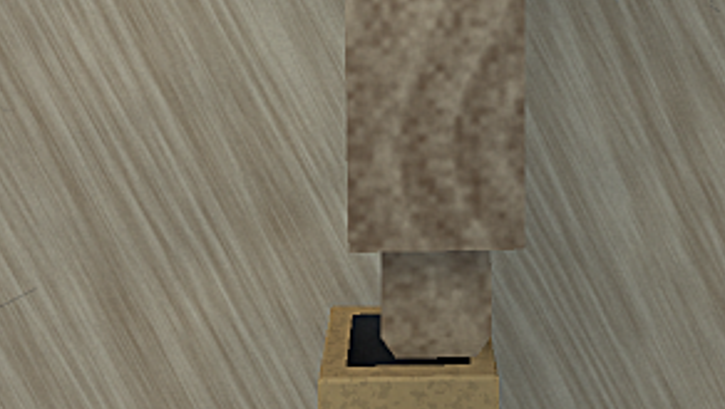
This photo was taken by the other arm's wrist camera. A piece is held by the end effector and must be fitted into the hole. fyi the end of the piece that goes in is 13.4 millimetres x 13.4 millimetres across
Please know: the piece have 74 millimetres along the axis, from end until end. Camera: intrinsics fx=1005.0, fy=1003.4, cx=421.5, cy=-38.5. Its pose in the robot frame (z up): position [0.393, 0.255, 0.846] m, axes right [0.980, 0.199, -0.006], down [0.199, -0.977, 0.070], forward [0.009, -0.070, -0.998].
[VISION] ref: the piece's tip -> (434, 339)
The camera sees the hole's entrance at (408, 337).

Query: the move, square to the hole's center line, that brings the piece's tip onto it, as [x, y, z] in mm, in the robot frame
[-3.4, -0.7, -0.9]
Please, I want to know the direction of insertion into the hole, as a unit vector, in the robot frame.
[0.21, -0.98, 0.00]
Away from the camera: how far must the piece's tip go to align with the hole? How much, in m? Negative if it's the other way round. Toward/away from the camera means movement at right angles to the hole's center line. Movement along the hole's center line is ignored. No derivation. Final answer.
0.001
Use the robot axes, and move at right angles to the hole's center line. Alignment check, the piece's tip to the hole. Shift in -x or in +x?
-x
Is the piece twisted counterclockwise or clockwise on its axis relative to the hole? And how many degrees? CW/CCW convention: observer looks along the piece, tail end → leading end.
counterclockwise, 0.3 degrees
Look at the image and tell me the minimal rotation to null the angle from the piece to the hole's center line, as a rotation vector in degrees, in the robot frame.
[0, 0, 0]
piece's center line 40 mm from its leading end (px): (432, 33)
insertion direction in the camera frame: [0.01, 1.00, 0.07]
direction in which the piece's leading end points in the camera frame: [0.01, 1.00, 0.07]
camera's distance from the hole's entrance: 14.0 cm
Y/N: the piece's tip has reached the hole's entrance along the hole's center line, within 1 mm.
yes
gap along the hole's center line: 0.000 m
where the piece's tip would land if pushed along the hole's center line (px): (434, 340)
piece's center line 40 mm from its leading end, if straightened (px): (432, 33)
